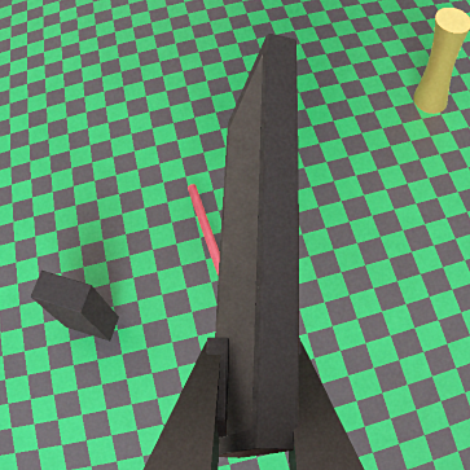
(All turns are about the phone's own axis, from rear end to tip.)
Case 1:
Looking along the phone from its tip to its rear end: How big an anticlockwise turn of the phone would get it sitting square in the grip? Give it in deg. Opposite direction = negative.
-16
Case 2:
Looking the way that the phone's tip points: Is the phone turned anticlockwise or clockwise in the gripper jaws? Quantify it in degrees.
Clockwise, 16°
